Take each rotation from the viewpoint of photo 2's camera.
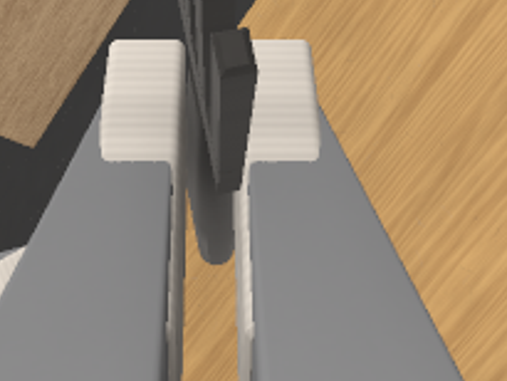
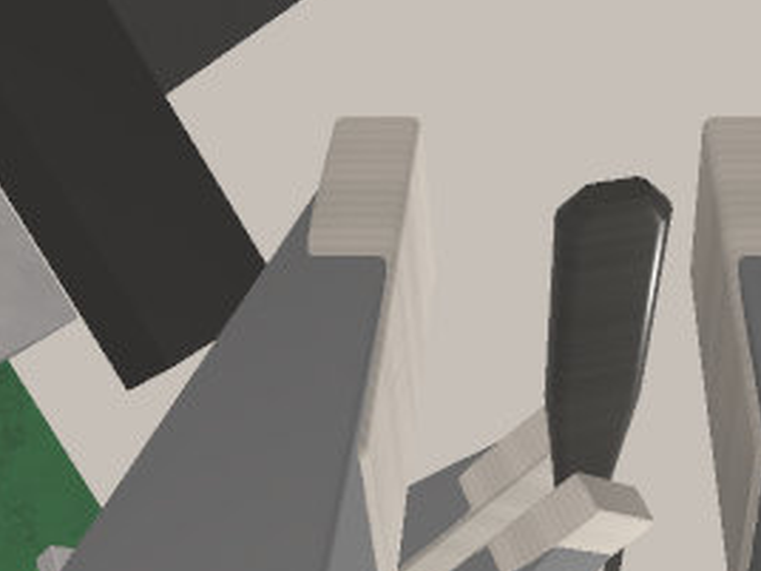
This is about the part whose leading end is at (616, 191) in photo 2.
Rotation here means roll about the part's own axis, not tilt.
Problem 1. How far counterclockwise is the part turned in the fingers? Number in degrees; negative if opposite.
-11.3
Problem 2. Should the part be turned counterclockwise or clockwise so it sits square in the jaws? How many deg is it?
11.3 degrees counterclockwise
